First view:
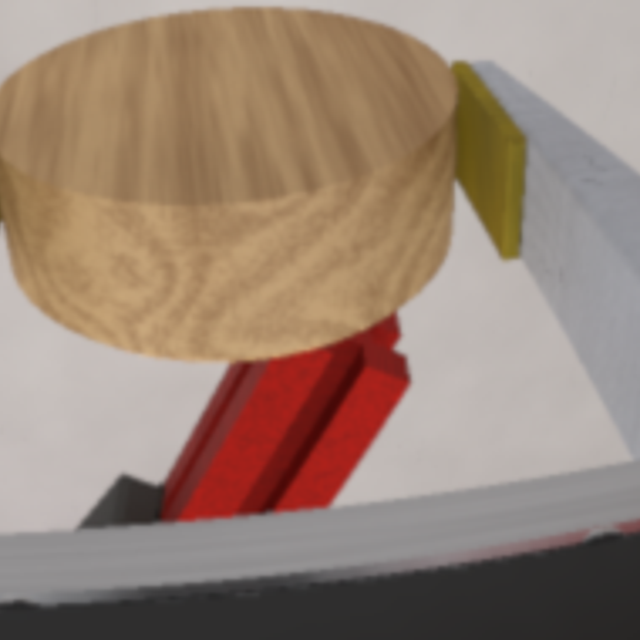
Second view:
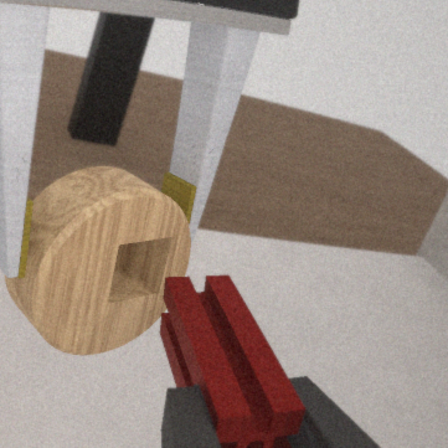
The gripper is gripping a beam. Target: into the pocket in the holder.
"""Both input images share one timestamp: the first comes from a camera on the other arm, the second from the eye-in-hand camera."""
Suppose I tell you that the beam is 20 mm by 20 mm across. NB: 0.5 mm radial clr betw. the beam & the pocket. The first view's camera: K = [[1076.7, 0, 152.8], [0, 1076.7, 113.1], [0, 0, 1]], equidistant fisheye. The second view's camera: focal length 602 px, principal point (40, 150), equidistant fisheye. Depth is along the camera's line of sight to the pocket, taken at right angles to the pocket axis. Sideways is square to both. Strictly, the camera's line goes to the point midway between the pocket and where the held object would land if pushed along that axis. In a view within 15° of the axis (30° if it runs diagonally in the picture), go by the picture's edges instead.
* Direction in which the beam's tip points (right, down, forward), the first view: [0.37, -0.85, -0.36]

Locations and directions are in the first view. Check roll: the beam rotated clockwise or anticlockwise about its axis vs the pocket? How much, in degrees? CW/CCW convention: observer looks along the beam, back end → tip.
Anticlockwise, 7 deg

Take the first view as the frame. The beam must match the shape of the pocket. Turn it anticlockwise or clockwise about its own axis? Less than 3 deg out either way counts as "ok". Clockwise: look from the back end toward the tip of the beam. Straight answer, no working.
Clockwise
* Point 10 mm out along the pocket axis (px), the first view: (287, 298)

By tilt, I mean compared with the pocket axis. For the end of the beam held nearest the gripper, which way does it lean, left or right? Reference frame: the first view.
left

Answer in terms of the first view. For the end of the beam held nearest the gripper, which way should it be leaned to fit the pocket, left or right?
right
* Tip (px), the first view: (344, 322)
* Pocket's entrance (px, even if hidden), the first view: (284, 237)
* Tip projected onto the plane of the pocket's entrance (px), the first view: (343, 216)
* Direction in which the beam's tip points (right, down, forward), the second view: [0.00, -0.28, 0.96]
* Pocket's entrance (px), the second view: (140, 270)
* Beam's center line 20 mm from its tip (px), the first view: (286, 421)
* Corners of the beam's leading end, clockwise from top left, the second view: (165, 277), (228, 274), (220, 329), (159, 332)
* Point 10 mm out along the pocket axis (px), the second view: (159, 285)

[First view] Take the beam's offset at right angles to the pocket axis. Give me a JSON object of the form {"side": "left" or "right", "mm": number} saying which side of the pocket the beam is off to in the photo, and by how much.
{"side": "right", "mm": 8.2}

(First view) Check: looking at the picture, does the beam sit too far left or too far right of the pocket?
Too far right
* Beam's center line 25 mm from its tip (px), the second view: (214, 350)
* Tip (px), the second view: (194, 304)

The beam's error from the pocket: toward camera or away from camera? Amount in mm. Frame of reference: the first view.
Away from camera, 5.2 mm.
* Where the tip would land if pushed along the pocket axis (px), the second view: (159, 277)
